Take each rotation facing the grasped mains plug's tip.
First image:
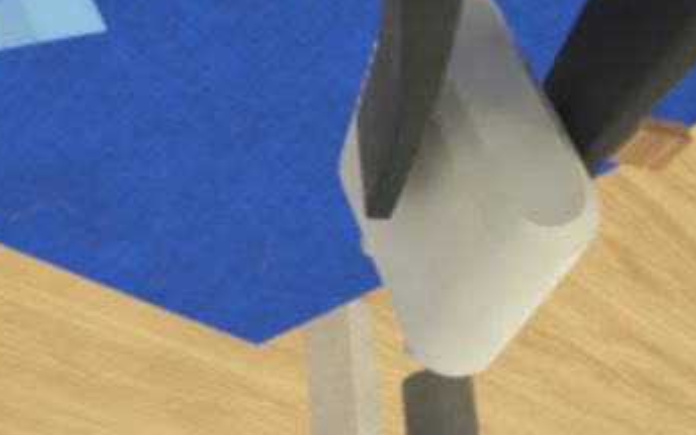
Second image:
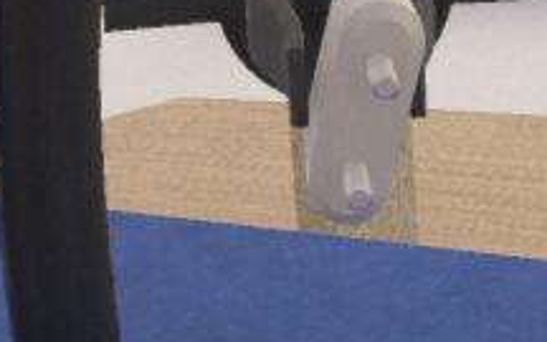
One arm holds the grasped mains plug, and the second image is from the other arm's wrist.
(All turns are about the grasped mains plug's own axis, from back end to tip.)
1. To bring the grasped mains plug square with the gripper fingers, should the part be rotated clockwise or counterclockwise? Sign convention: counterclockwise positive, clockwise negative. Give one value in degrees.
16.5
